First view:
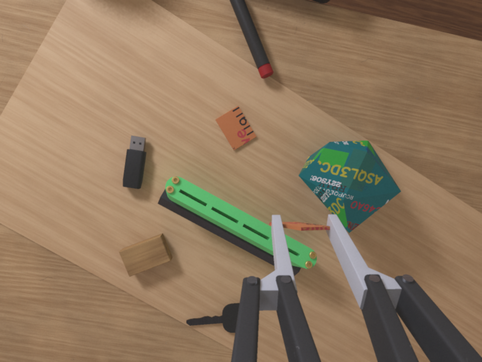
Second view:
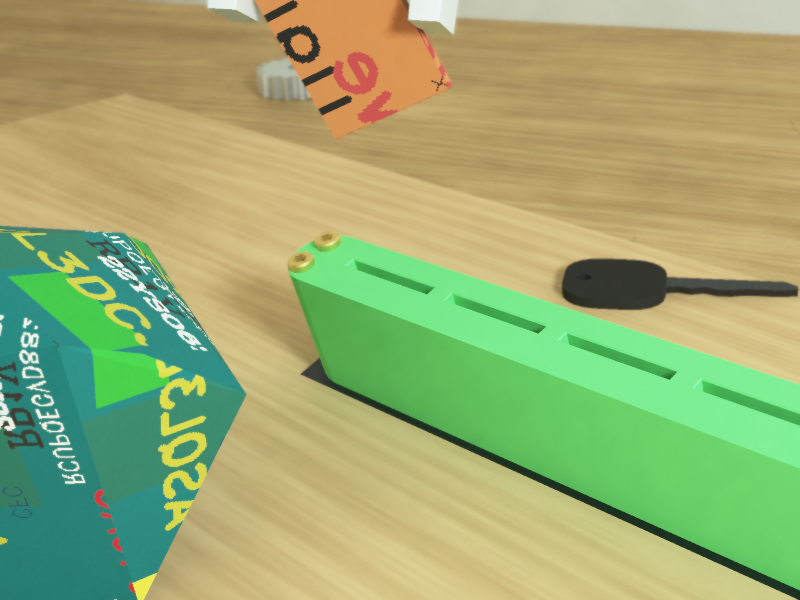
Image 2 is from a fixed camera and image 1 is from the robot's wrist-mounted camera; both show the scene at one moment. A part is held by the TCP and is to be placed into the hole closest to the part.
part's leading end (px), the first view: (283, 223)
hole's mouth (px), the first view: (256, 232)
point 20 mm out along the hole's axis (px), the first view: (262, 231)
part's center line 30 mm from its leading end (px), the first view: (314, 228)
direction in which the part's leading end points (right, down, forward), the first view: [-0.49, 0.01, 0.87]
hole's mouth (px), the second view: (493, 312)
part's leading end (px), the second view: (392, 112)
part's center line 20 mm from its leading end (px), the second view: (335, 11)
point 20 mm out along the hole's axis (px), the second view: (472, 229)
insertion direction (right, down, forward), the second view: [0.24, 0.78, 0.57]
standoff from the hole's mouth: 4.87 cm
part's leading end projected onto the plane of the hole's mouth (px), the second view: (452, 328)
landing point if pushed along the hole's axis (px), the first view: (264, 226)
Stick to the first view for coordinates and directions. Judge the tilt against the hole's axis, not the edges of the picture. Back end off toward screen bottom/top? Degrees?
Toward screen bottom, 8°
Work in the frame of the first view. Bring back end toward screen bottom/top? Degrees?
Toward screen top, 8°
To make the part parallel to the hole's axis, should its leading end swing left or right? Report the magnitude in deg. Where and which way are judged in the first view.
right, 18°
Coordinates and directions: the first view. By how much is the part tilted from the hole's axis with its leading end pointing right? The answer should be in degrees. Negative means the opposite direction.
-18
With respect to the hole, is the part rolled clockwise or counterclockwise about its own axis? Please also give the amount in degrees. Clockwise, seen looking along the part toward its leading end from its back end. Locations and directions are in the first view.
counterclockwise, 28°
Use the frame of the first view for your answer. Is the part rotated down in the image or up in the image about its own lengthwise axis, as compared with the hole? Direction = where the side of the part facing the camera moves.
down
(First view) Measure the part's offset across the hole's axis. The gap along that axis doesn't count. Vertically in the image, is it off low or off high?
High
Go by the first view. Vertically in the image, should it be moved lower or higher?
Lower
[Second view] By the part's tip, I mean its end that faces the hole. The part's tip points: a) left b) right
b
